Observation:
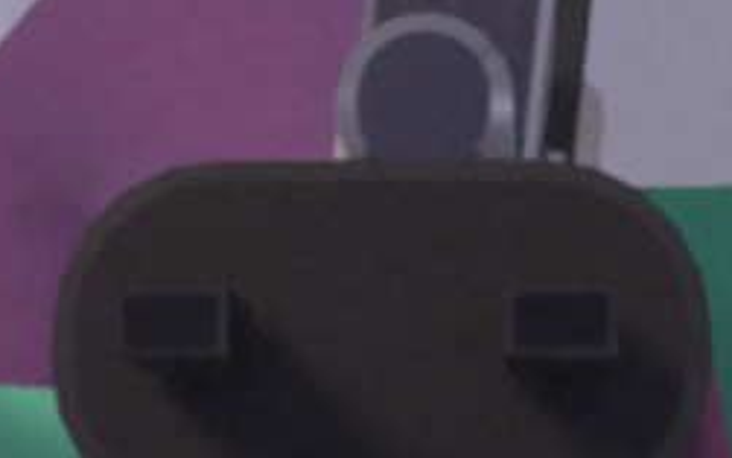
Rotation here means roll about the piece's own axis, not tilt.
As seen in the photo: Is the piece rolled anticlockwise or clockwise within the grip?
Anticlockwise
